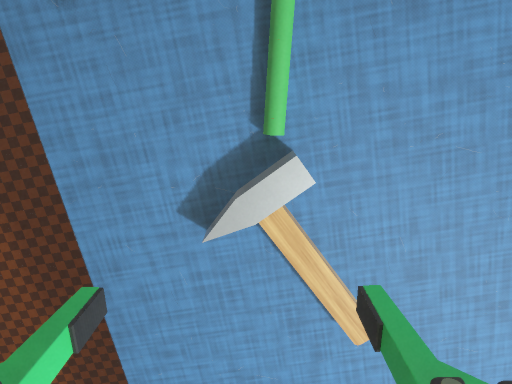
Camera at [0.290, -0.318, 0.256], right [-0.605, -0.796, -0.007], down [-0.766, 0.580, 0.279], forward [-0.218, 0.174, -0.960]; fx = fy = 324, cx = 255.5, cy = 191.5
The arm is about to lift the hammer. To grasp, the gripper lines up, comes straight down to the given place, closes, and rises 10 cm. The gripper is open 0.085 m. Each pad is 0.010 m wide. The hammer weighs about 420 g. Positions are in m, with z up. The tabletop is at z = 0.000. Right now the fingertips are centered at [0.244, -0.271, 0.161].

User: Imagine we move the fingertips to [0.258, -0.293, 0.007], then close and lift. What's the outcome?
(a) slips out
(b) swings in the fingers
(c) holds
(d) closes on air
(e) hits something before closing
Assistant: a

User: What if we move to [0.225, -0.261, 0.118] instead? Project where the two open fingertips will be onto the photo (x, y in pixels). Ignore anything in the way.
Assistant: [158, 284] and [334, 283]

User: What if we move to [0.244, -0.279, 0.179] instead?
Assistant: [97, 323] and [401, 321]

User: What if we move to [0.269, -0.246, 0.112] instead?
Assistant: [77, 230] and [253, 229]

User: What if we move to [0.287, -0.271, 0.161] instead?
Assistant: [8, 204] and [281, 201]

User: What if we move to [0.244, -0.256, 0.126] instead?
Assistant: [118, 270] and [306, 268]

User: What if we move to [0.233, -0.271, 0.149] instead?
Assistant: [140, 301] and [363, 300]

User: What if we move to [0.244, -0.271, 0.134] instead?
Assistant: [134, 261] and [338, 260]
